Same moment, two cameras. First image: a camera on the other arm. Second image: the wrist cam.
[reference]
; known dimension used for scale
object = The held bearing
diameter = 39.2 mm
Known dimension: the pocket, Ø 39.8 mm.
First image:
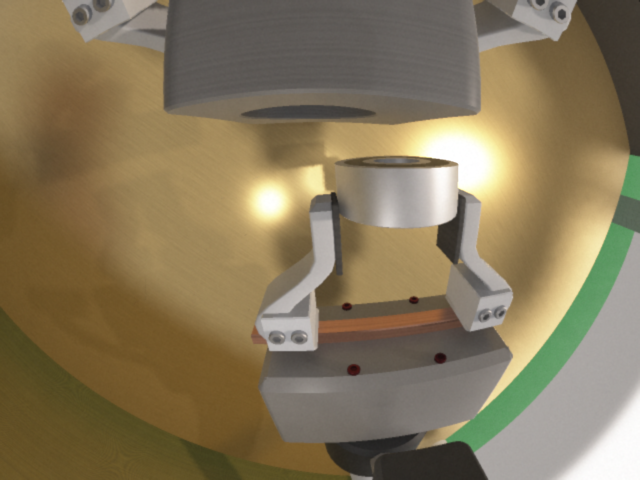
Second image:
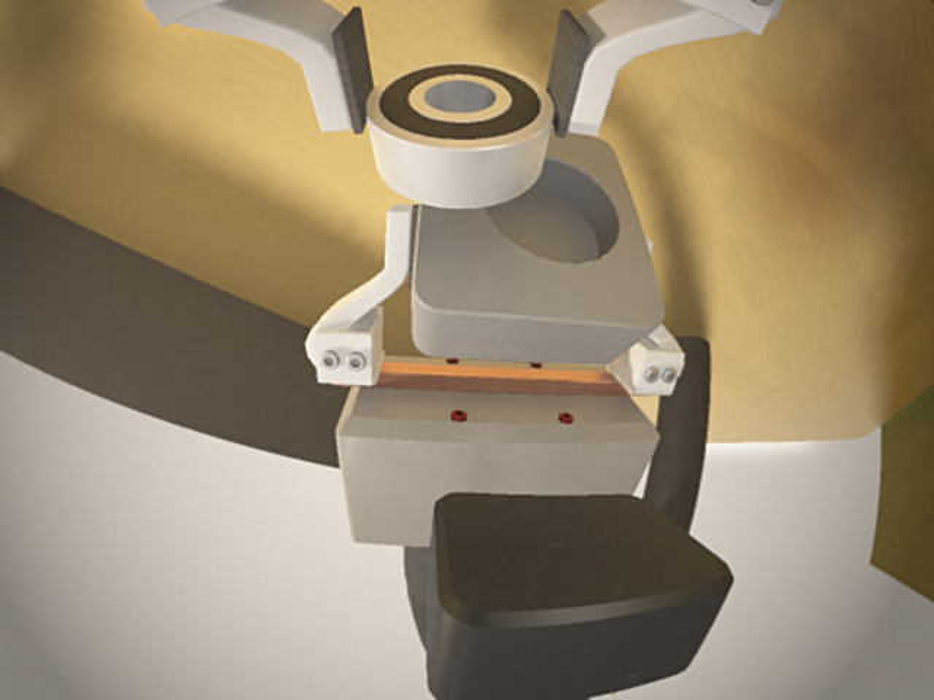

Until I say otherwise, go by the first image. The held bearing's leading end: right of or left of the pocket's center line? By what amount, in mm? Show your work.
Leading end at x=396, y=160, pocket at x=308, y=113
Gap along the axis ≈ 13.5 mm
Pushed straight in, it lands at x=398, y=117
Its miss has a component of 90.7 px right
Scale that way ≈ 3.36 px/mm
Offset = 90.7 / 3.36 = 27.0 mm
Answer: Right, 27.0 mm

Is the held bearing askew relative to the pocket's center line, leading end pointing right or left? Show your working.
Leading end at x=396, y=160
10 mm back along its center line: x=397, y=191
If it were straight, that would be at x=394, y=191
The difference has a component of 2.8 px right
At about 3.04 px/mm, that's 2.8 / 3.04 = 0.9 mm
Its rear end leans asin(0.9 / 10) = 5° that way, so its leading end points left
Answer: Left
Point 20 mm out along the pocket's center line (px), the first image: x=309, y=178
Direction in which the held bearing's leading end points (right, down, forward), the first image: [-0.10, -0.91, -0.39]
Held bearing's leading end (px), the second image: x=459, y=150
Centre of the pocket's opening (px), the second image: x=554, y=202
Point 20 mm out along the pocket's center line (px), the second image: x=579, y=147
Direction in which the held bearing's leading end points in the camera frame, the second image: [0.01, 0.35, 0.94]
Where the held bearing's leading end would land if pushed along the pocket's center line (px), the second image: x=454, y=189
